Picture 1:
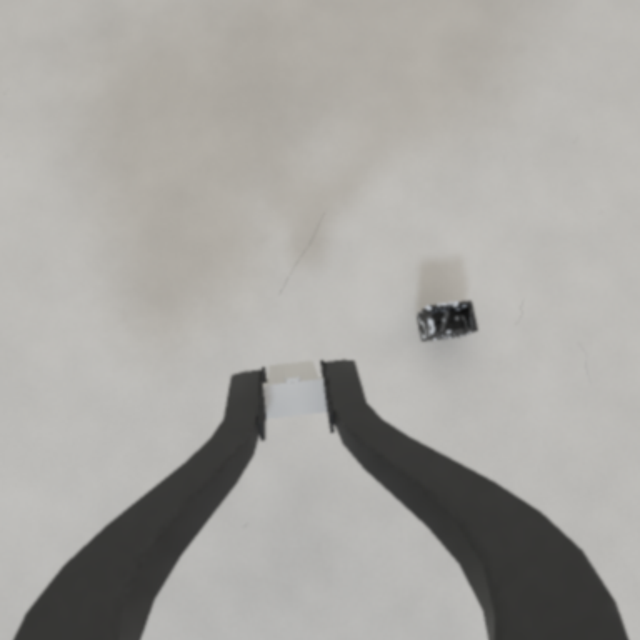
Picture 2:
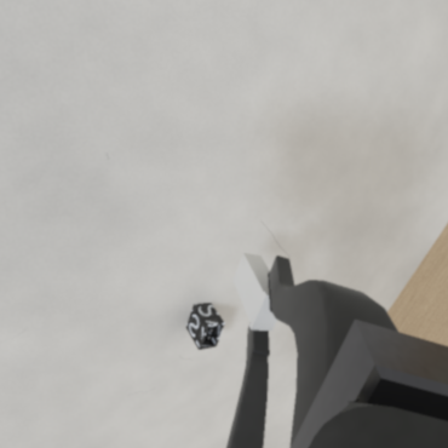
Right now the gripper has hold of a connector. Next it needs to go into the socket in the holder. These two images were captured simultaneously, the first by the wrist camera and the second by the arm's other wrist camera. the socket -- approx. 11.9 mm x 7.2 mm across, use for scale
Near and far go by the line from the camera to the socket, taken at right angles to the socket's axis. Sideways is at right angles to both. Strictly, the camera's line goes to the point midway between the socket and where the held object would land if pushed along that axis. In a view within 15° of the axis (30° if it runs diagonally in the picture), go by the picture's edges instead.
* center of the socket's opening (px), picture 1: (451, 318)
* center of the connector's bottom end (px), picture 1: (292, 375)
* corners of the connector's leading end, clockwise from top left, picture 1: (269, 365), (312, 360), (315, 385), (272, 390)
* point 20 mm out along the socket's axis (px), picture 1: (472, 307)
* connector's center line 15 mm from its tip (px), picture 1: (293, 388)
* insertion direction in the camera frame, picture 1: [0.05, 0.24, 0.97]
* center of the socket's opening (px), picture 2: (211, 336)
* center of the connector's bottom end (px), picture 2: (246, 267)
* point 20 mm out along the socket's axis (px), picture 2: (232, 368)
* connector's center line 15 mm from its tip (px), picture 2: (259, 294)
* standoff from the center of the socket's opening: 20.2 mm
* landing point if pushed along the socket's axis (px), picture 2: (220, 239)
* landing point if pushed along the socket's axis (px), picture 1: (295, 377)
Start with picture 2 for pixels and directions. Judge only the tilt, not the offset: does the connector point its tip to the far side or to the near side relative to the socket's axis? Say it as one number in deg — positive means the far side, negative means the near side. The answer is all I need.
8.0
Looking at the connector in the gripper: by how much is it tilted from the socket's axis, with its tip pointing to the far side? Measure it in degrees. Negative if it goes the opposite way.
8.0
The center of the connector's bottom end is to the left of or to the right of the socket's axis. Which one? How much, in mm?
26.7 mm right
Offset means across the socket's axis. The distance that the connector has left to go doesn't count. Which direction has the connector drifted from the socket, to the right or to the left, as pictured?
It has drifted to the right.
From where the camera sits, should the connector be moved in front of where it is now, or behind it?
behind
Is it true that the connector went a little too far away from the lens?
No
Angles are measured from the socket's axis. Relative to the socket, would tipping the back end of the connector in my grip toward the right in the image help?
Yes
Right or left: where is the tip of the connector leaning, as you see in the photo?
right
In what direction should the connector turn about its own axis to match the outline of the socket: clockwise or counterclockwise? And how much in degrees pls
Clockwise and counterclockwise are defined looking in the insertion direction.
0.5 deg counterclockwise
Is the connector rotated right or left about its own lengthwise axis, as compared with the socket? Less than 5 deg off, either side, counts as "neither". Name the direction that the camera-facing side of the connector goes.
neither
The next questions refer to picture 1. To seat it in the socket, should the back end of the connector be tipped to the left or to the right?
left
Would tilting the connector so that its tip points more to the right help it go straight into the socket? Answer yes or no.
yes
